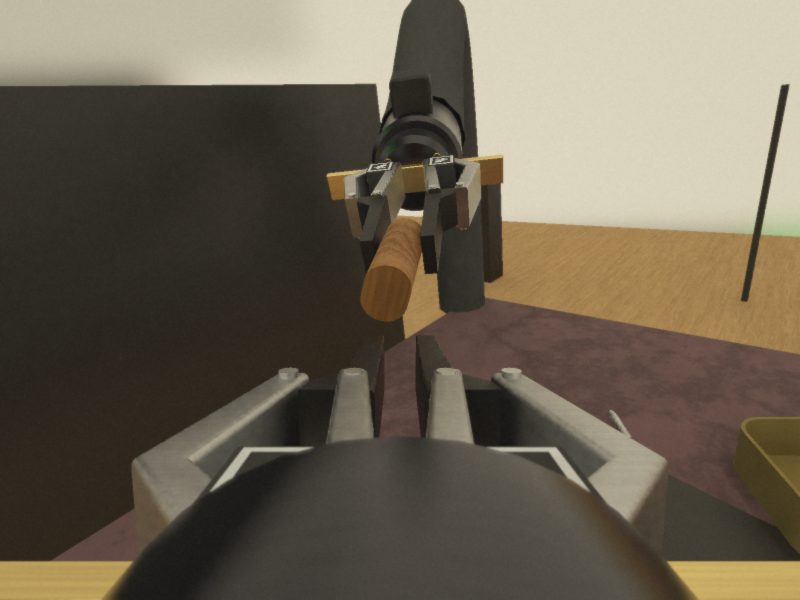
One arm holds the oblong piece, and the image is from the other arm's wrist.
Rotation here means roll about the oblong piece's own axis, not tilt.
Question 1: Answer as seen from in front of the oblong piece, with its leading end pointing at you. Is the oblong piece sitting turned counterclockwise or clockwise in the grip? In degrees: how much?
Clockwise, 20°
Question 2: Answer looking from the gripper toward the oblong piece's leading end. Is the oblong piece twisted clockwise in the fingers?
No
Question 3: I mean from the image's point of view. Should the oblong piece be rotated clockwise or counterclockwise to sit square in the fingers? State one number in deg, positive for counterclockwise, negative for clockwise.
20
